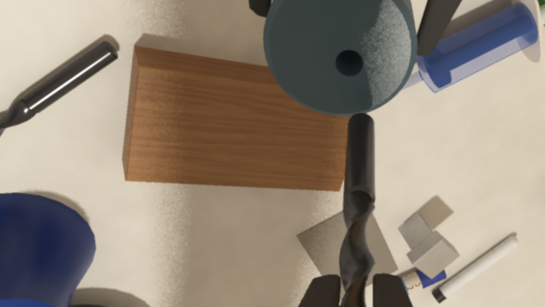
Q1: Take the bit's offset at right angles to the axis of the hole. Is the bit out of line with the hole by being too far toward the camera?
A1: No

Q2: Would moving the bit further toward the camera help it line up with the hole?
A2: Yes

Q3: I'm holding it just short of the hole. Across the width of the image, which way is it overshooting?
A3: To the right.

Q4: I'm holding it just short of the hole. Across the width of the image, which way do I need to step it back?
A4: To the left.
